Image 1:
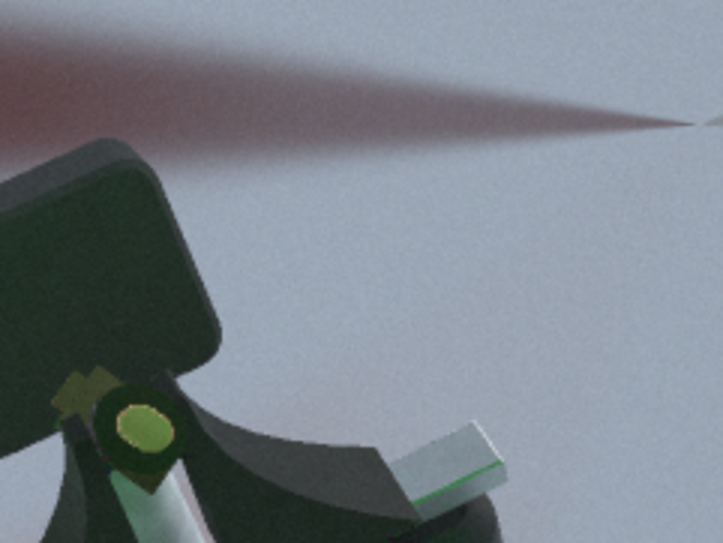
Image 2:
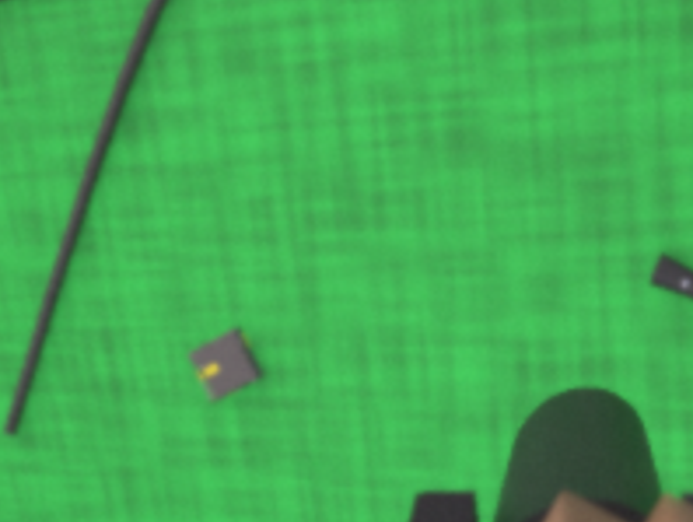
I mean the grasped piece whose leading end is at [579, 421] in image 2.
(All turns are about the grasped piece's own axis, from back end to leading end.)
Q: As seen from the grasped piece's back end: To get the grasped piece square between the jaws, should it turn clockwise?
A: no
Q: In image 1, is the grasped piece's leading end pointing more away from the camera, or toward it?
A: toward
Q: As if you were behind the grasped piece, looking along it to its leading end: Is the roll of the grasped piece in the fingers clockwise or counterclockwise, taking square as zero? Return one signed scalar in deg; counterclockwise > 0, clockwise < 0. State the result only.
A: -29.0
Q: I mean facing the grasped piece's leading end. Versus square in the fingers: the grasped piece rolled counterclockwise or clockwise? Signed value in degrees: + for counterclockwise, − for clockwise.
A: 29.0
